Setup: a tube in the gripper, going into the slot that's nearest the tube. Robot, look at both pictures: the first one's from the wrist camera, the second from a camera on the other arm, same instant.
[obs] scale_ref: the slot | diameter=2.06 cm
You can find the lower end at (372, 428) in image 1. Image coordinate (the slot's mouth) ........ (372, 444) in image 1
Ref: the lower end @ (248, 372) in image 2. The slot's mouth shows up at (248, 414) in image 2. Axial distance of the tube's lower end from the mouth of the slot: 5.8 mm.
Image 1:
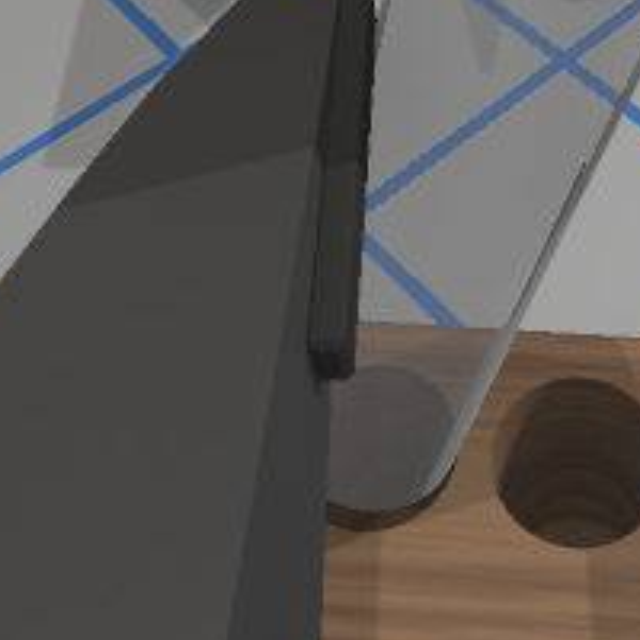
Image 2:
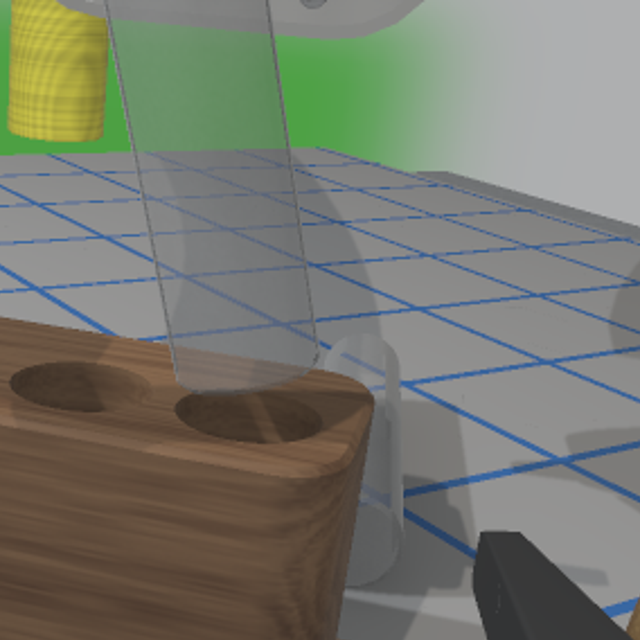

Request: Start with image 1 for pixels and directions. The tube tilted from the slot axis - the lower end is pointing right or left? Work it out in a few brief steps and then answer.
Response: Lower end at (372, 428)
50 mm back along its center line: (462, 174)
If it were straight, that would be at (301, 171)
The difference has a component of 153.7 px right
At about 11.99 px/mm, that's 153.7 / 11.99 = 12.8 mm
Its rear end leans asin(12.8 / 50) = 15° that way, so its lower end points left
So: Left
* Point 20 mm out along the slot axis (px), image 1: (350, 365)
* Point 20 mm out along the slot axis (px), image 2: (265, 271)
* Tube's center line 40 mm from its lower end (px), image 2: (196, 65)
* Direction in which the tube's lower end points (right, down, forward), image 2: [0.19, 0.90, 0.40]
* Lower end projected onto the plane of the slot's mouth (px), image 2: (244, 412)
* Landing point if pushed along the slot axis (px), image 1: (378, 450)
